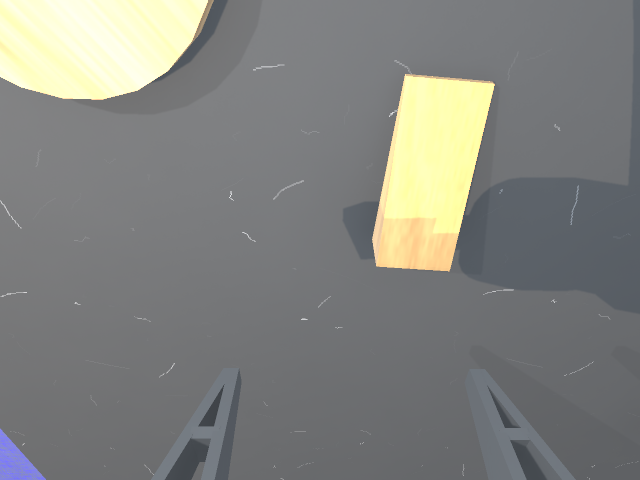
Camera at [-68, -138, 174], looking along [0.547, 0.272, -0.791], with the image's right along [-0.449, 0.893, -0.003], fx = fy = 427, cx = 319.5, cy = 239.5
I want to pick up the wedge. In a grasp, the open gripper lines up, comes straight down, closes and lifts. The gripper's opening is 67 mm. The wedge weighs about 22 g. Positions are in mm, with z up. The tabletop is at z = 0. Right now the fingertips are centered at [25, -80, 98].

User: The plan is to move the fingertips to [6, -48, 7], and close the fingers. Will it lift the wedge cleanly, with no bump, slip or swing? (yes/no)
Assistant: yes

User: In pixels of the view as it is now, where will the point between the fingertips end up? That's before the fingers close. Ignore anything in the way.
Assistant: [422, 200]

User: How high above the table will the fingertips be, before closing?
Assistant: 7 mm

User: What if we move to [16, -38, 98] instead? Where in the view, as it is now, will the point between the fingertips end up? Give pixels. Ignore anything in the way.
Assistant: [485, 396]

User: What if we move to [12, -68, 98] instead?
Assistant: [412, 362]

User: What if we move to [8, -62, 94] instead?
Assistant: [433, 349]

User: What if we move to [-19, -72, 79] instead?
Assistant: [451, 238]

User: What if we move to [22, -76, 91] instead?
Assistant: [368, 353]

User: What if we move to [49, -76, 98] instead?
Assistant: [327, 417]
